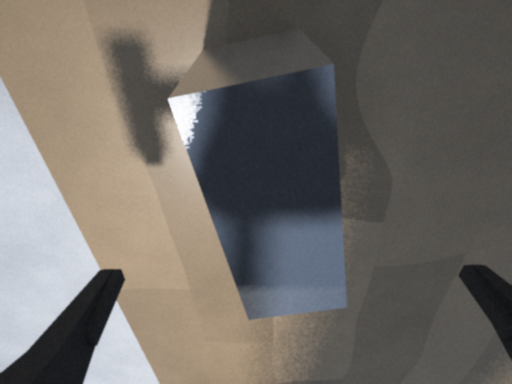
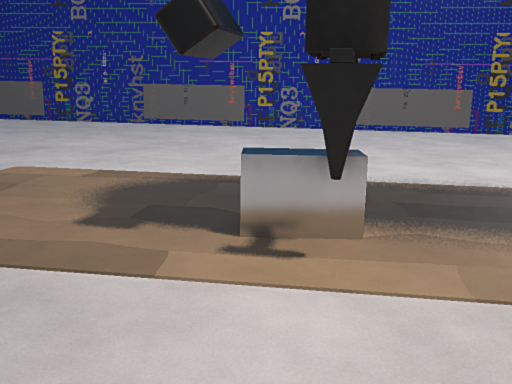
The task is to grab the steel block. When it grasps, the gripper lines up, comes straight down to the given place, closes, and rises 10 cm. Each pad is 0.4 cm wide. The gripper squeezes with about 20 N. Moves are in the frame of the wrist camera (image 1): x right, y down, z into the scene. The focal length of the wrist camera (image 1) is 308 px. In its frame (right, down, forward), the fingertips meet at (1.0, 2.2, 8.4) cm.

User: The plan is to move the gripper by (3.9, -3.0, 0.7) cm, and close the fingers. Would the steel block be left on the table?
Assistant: Yes.
